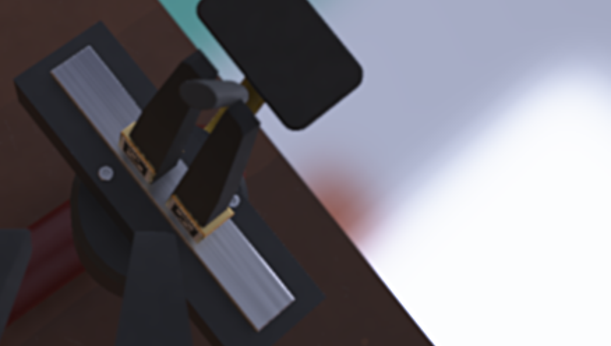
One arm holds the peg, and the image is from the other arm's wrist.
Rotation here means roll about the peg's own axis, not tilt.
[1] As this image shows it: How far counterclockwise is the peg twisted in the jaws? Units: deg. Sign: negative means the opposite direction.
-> 27.6
